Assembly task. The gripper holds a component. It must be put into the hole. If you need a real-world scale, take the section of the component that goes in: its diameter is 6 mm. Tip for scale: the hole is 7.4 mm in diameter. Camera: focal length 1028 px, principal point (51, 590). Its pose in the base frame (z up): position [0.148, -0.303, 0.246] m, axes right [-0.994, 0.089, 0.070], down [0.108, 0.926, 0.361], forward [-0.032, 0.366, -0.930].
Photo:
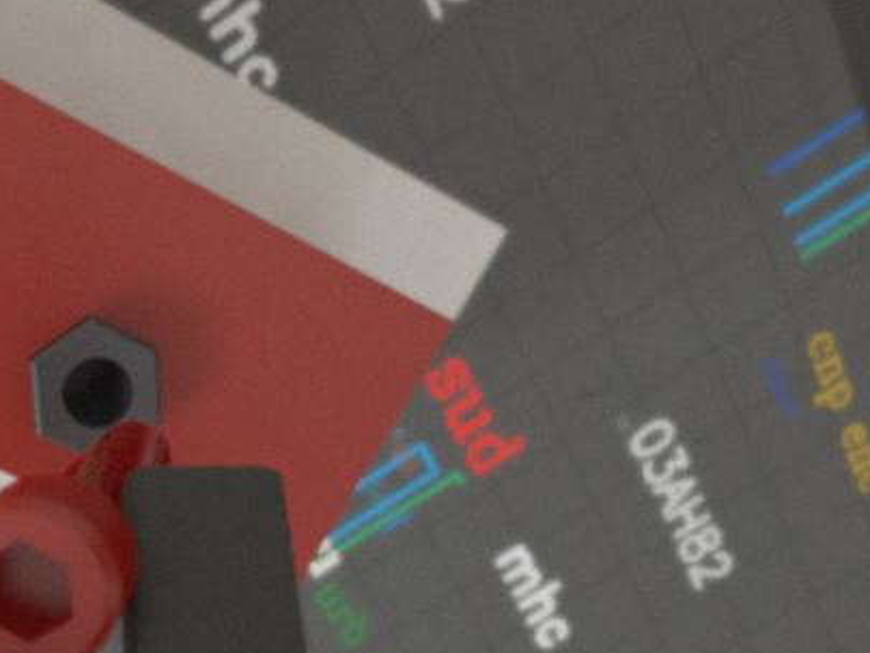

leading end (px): (135, 456)
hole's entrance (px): (97, 393)
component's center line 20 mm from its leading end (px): (82, 522)
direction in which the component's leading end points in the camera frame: [0.23, -0.32, 0.92]
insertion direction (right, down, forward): [-0.07, -0.36, 0.93]
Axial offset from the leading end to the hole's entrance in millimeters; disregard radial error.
Hard to tell when looking along the axis: probably 19 to 31 mm. A look from the side would settle it.
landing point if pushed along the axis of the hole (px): (96, 393)
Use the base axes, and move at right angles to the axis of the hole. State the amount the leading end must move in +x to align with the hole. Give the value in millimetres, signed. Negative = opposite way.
-0.1
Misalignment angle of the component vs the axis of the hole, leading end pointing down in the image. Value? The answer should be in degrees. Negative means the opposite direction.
2
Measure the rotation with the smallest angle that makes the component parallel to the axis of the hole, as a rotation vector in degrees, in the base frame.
[-4, -17, 0]
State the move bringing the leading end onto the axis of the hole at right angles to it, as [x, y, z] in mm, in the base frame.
[-0.1, 0.0, 0.0]
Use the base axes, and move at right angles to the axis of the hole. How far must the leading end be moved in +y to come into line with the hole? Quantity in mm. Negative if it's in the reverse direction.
0.0
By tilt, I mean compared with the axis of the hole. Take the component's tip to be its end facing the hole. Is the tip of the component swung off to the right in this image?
Yes.
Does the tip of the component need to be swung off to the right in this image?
No.
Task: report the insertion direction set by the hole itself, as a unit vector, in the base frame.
[0.00, 0.00, -1.00]
